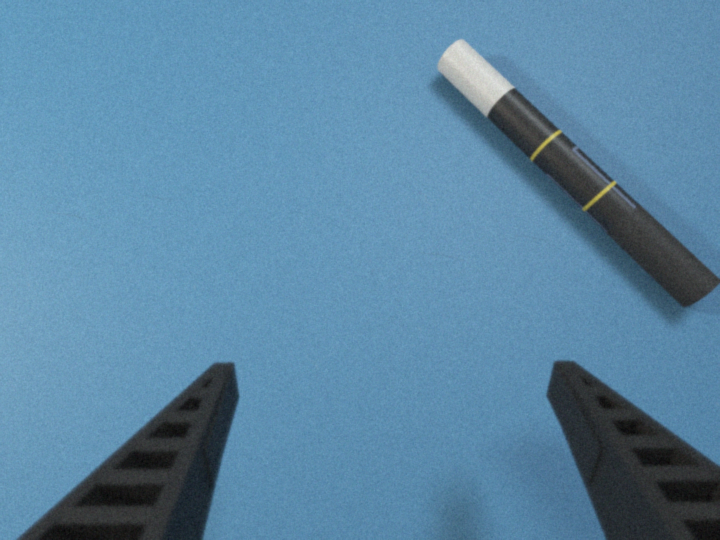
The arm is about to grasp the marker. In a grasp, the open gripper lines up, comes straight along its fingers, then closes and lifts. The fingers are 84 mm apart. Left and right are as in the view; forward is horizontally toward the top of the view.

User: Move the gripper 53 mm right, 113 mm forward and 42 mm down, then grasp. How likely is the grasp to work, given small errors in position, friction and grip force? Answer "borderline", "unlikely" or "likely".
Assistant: unlikely

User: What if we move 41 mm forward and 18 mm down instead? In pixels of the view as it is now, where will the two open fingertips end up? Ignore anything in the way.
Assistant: [257, 254] and [516, 253]

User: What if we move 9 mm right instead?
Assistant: [271, 379] and [584, 378]

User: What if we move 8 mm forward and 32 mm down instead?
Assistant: [260, 361] and [512, 359]
